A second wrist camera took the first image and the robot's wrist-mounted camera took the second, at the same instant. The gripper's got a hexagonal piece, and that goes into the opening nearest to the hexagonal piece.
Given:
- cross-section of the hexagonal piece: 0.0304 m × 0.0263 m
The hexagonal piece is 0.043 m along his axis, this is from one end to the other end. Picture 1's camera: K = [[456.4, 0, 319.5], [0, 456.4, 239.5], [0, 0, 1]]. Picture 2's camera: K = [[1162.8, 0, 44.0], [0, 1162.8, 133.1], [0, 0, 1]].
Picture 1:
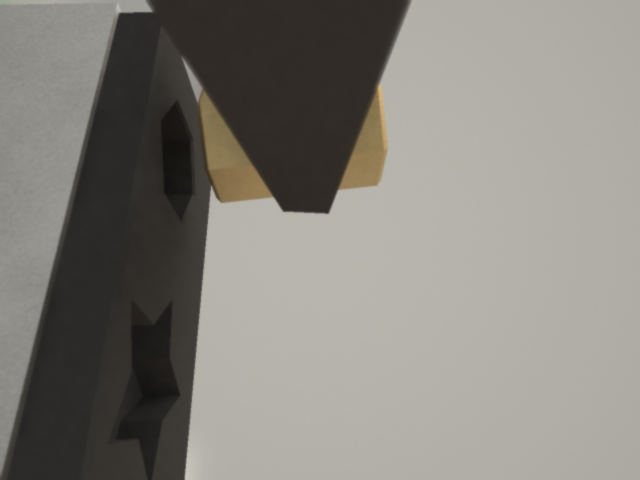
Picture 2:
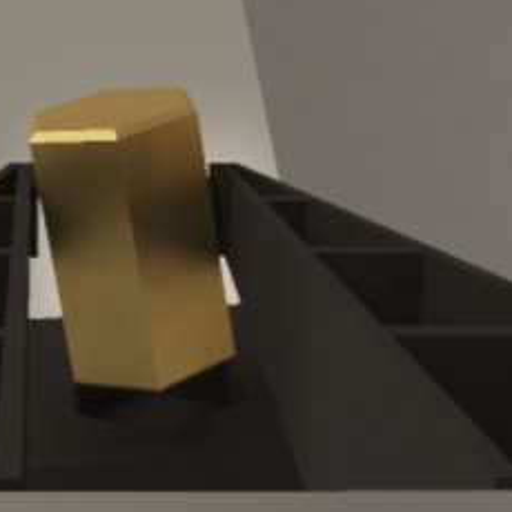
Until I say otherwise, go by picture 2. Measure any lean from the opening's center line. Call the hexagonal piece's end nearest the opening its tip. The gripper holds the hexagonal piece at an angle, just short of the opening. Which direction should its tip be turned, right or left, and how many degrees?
Left, 6 degrees
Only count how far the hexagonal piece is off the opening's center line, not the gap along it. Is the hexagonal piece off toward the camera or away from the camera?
toward the camera
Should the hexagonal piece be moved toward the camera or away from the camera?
away from the camera
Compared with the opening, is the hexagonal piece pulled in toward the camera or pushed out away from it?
Pulled in
